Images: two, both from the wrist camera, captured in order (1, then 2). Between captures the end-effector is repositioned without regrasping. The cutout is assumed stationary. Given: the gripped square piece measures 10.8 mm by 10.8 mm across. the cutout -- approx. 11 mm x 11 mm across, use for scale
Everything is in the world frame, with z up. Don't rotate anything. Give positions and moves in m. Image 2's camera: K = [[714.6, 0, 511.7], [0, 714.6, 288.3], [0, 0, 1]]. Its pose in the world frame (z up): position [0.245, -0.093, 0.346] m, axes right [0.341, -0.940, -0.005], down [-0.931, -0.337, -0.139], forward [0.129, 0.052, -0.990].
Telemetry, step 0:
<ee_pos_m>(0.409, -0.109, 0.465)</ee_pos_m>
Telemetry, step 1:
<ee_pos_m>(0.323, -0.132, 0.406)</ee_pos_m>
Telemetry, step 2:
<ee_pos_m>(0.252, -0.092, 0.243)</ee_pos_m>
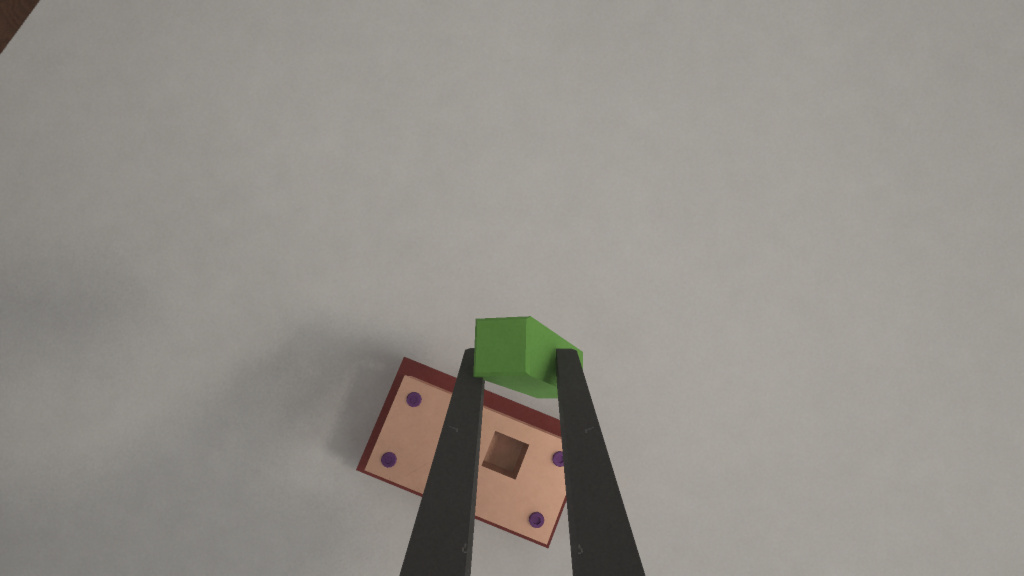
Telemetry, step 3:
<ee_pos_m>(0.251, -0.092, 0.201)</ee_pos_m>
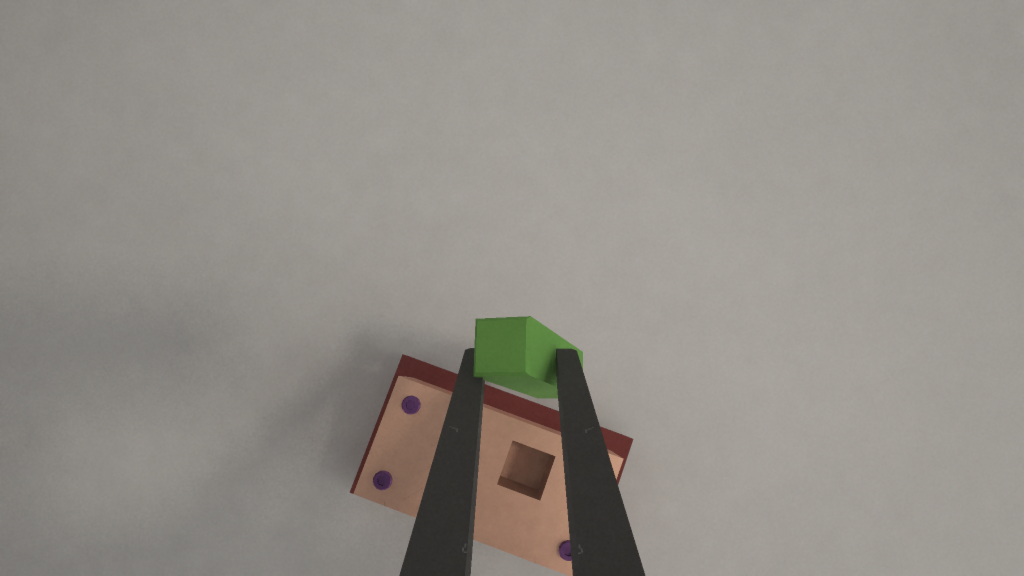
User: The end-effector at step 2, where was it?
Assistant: (0.252, -0.092, 0.243)

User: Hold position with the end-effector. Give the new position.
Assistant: (0.251, -0.092, 0.201)
